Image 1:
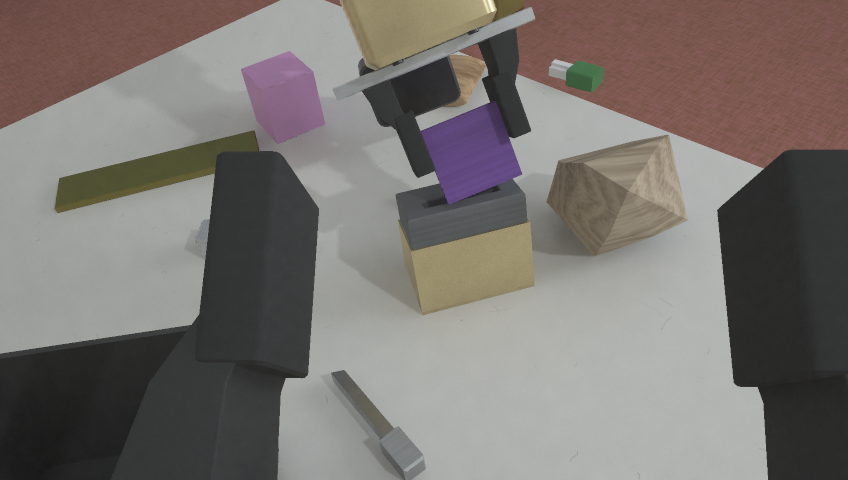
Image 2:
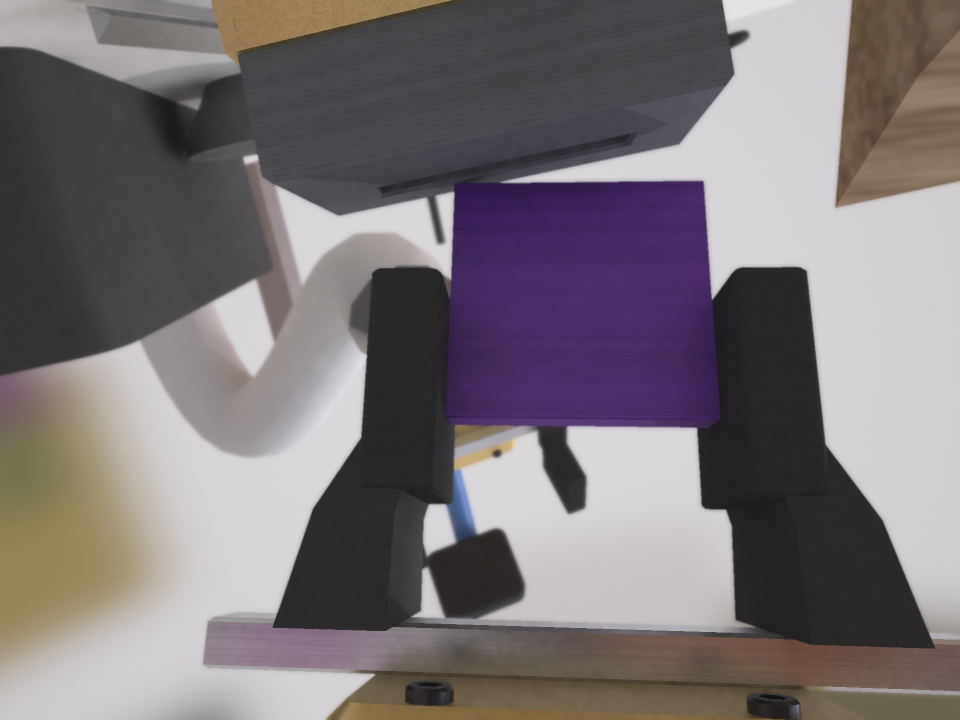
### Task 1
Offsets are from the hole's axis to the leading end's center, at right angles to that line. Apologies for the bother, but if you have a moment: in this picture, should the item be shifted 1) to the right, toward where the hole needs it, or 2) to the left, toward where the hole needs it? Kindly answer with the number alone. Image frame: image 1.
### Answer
2

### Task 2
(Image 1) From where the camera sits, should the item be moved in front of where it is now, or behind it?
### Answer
behind

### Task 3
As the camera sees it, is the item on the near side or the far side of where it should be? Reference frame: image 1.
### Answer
the near side

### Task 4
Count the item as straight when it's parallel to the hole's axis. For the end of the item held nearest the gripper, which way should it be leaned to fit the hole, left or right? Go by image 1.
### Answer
right

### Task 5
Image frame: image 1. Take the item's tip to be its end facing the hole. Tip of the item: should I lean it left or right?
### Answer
Left.

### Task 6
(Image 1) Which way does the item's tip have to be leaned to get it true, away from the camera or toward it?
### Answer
Away
